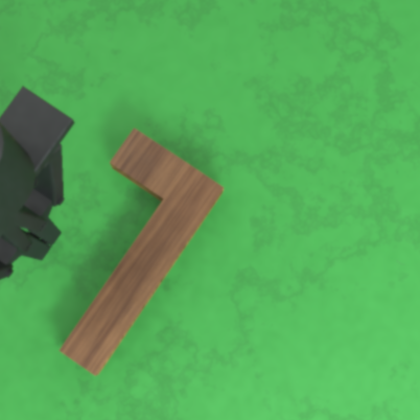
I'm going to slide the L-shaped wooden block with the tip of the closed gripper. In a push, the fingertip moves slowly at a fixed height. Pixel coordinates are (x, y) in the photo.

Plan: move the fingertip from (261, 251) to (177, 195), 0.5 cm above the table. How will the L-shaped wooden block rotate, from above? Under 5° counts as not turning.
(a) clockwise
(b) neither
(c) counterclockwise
c
